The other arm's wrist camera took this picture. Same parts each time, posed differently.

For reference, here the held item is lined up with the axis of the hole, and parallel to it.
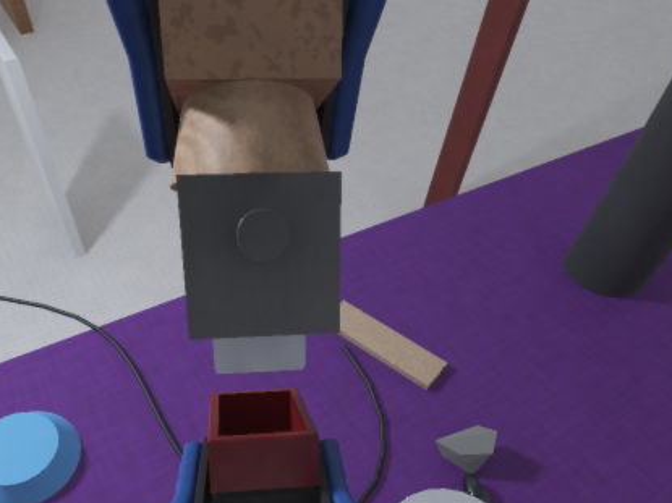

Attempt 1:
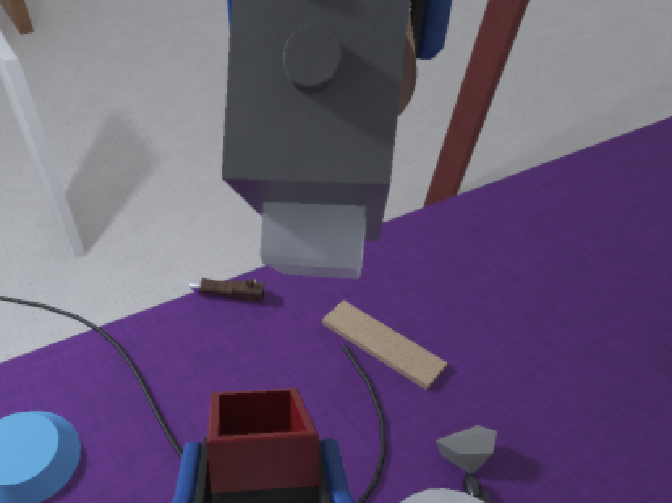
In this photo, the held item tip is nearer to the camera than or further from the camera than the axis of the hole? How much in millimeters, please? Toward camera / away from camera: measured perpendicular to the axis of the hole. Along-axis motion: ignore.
4.0 mm nearer

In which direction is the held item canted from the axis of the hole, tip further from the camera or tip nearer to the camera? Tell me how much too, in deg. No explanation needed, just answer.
9° nearer

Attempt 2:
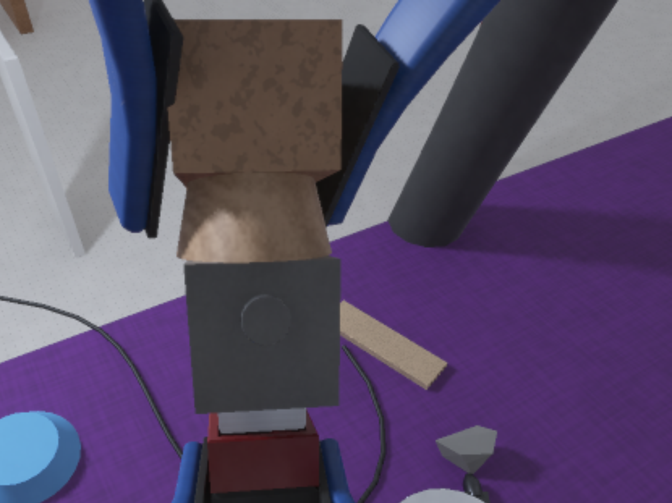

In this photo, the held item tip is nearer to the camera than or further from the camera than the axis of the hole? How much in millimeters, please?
0.1 mm further

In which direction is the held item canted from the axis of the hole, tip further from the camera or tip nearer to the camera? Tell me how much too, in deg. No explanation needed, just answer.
0°

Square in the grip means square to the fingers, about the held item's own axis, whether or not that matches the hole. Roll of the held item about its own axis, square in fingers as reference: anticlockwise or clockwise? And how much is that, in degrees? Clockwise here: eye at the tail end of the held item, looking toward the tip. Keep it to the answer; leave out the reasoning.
23° clockwise

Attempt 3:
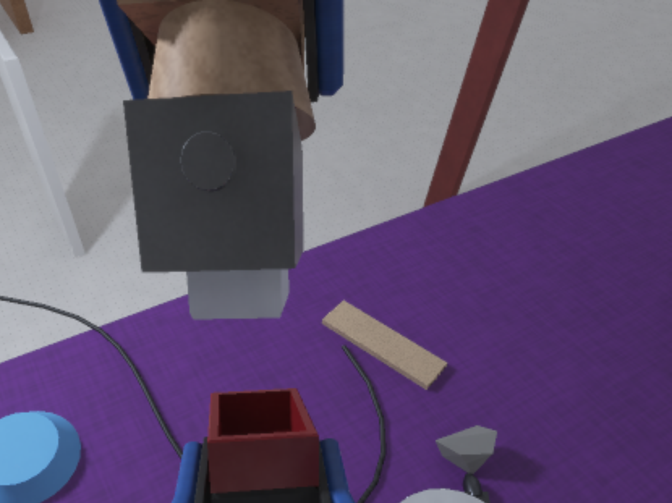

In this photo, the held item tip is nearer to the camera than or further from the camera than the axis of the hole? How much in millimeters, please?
1.0 mm further

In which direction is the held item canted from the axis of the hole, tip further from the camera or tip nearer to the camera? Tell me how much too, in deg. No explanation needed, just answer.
0°

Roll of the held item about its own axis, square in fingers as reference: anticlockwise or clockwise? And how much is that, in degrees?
4° anticlockwise

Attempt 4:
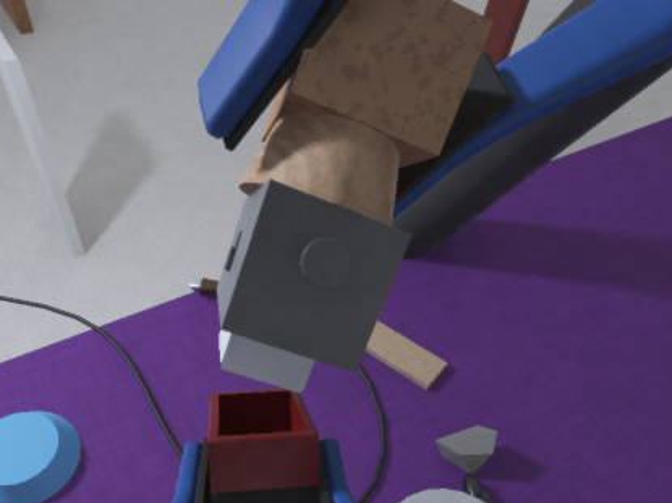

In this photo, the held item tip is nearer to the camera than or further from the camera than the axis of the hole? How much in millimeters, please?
2.1 mm further

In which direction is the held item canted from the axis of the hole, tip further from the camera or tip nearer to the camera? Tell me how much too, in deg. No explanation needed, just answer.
1° nearer

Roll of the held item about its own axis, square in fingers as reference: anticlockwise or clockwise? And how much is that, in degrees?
30° clockwise

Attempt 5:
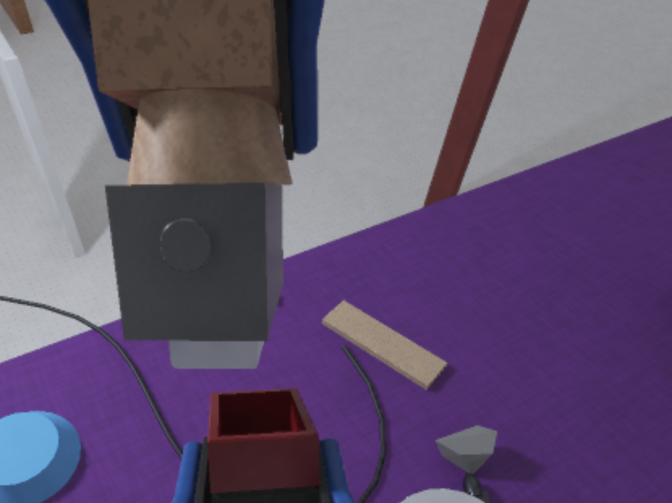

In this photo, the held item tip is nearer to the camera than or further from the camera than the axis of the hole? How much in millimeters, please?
3.7 mm further

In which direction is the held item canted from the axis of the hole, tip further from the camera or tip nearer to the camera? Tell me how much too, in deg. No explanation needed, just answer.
4° further

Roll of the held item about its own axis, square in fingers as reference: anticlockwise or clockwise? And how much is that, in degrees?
2° anticlockwise

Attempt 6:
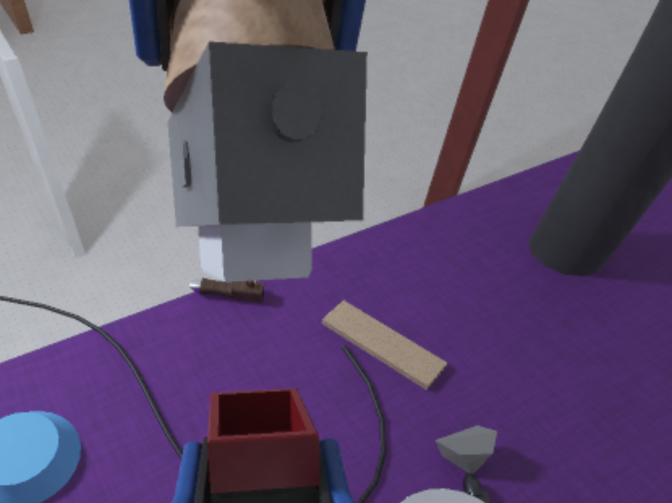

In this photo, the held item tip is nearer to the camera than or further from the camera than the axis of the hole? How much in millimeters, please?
3.9 mm further

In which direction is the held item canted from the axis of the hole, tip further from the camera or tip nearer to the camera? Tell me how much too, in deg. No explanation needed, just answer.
0°

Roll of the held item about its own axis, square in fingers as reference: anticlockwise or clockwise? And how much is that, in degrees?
8° anticlockwise

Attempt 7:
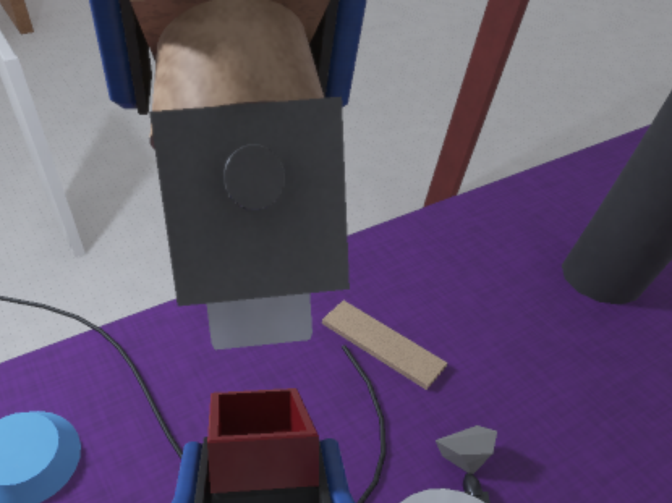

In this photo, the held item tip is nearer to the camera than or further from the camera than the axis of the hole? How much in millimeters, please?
8.0 mm nearer

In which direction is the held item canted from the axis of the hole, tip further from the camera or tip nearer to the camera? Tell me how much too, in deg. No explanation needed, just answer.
0°

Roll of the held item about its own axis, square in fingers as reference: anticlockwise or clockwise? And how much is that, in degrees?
0°
